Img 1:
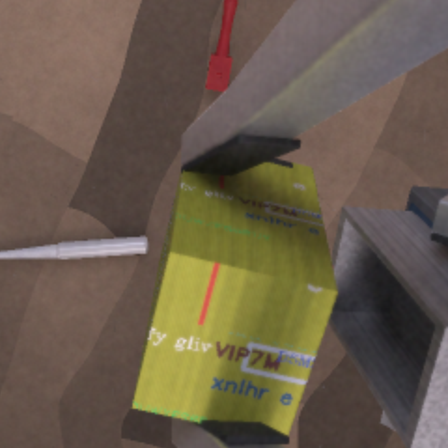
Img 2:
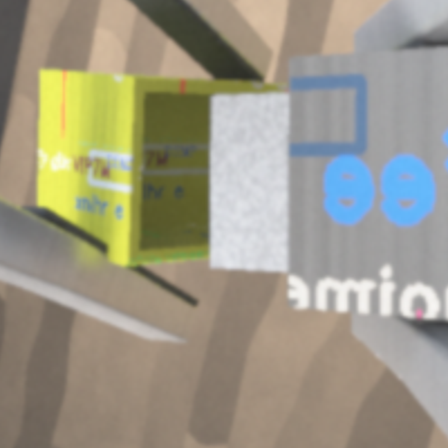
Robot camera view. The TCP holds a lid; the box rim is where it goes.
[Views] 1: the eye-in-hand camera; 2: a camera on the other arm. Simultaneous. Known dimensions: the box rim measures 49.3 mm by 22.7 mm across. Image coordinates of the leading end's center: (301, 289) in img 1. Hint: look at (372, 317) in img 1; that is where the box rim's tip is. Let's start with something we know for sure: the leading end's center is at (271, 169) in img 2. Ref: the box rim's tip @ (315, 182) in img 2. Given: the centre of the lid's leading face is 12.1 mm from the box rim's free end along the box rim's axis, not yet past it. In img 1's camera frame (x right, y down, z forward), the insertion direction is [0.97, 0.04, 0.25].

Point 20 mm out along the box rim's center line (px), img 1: (264, 312)
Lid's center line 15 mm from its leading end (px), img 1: (219, 270)
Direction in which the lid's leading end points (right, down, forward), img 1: [0.97, 0.22, 0.10]
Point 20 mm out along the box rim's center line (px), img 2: (212, 181)
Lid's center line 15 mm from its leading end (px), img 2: (213, 160)
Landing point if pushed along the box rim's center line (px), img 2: (334, 169)
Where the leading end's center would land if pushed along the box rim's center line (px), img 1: (365, 292)

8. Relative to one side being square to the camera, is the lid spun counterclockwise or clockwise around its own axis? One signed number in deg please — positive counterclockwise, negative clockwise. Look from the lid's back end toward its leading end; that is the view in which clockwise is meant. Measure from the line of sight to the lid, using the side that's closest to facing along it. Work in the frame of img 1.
-25.1

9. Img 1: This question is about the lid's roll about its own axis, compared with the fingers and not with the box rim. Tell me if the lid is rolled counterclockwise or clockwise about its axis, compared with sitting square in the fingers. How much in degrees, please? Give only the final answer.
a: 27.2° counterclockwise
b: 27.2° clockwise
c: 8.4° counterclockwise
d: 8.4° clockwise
b

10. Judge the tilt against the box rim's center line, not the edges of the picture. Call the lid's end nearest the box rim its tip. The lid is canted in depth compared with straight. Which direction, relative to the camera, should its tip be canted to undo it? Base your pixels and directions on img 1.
Away from the camera

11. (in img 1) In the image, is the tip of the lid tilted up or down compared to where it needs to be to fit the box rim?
down

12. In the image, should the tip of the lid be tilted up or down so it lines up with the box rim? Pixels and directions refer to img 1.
up

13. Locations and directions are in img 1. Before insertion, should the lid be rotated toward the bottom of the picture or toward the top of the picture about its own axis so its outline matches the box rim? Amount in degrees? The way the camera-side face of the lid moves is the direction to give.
2.4° up

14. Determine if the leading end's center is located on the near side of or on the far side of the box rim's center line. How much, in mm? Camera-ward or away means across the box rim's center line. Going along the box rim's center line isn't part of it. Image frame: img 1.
3.8 mm to the far side

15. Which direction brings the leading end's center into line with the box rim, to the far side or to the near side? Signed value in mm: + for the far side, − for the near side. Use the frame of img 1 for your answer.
-3.8

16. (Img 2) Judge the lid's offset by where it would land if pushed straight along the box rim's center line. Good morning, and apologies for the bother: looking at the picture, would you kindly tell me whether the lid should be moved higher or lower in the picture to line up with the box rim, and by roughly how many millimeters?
Lower, by 2.1 mm

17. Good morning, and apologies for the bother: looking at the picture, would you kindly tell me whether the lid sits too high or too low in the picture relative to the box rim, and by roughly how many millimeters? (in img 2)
Too high, by 2.1 mm
